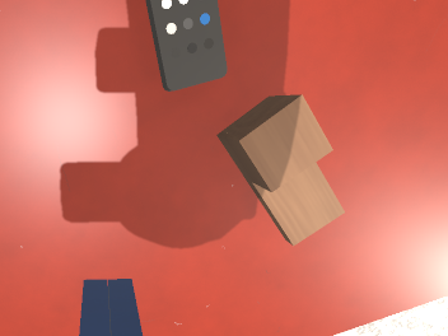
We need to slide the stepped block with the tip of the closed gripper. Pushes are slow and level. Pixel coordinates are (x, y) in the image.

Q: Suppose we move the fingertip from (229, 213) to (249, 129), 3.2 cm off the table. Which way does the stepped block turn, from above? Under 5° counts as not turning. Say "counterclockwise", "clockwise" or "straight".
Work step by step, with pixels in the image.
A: In the image, it goes mostly up.
The center of mass is at (278, 159). Projected to the push's height, it's at (287, 162).
The push's line passes left of the center of mass.
Pushing up, left of the center of mass, turns it clockwise.
Answer: clockwise
